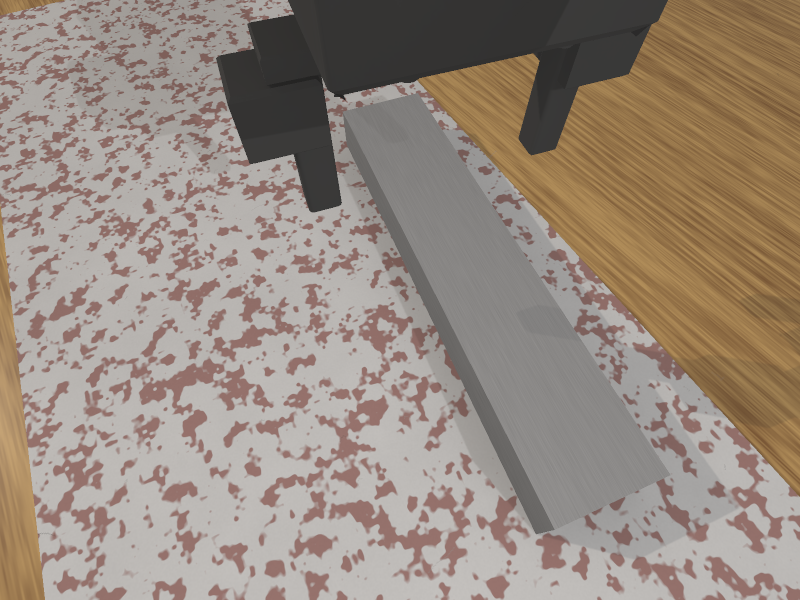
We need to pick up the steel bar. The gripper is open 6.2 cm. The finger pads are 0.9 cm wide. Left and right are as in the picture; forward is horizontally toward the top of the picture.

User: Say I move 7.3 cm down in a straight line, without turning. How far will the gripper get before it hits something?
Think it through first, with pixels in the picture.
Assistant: Path of the gripper's tip: (434, 172) to (423, 293)
Height above the table: 6.9 cm to -0.4 cm
After 4.9 cm, a finger hits the steel bar at (508, 231).
Answer: About 4.9 cm
